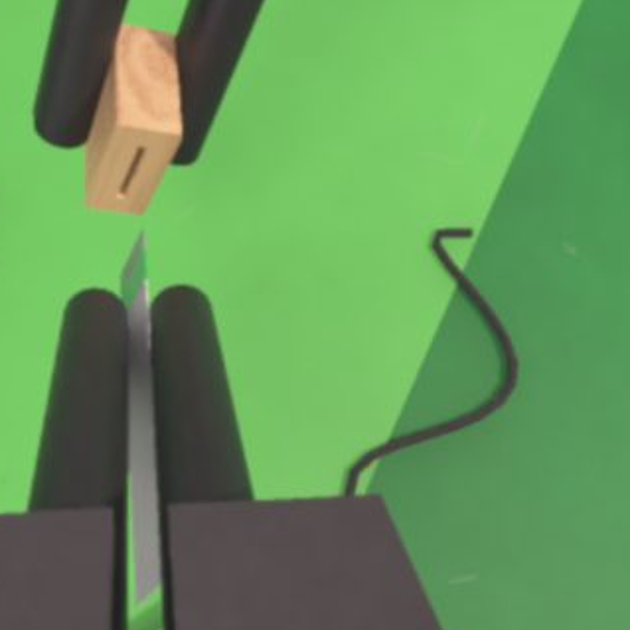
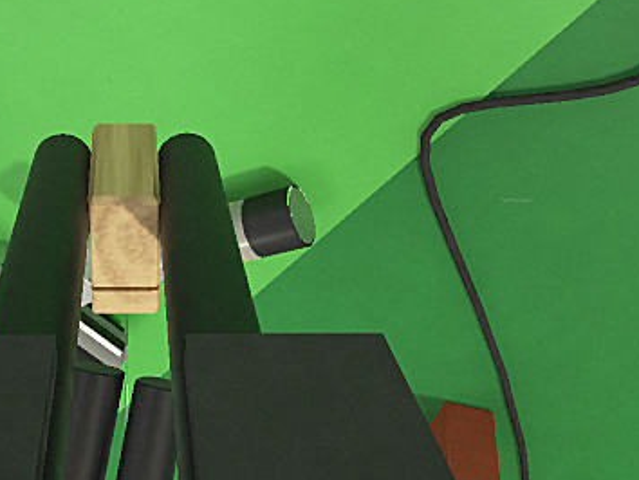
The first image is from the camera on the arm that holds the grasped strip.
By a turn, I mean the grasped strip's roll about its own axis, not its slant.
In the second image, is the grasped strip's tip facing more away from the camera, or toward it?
Toward
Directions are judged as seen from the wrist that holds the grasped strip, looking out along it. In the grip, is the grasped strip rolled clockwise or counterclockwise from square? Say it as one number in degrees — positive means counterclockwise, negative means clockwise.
-17.8
